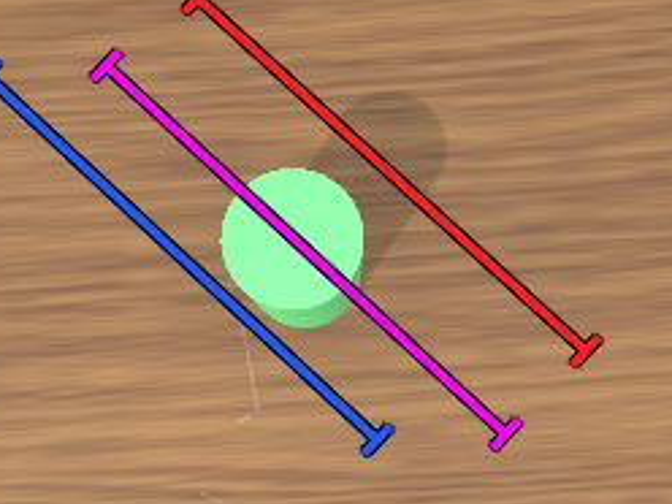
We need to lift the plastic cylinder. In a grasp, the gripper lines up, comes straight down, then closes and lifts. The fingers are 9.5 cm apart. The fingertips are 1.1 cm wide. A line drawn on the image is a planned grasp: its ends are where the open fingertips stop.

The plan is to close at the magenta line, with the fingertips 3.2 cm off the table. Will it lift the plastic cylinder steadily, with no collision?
Yes.
